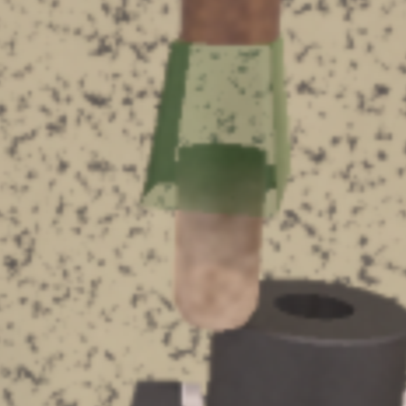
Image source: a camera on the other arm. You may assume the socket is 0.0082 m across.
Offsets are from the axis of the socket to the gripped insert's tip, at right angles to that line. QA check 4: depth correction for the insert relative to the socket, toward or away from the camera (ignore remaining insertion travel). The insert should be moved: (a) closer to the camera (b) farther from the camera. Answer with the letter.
b
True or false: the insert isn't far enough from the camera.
True
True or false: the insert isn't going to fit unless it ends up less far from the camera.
False
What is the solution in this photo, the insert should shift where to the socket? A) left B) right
B
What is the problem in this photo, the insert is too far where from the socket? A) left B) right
A
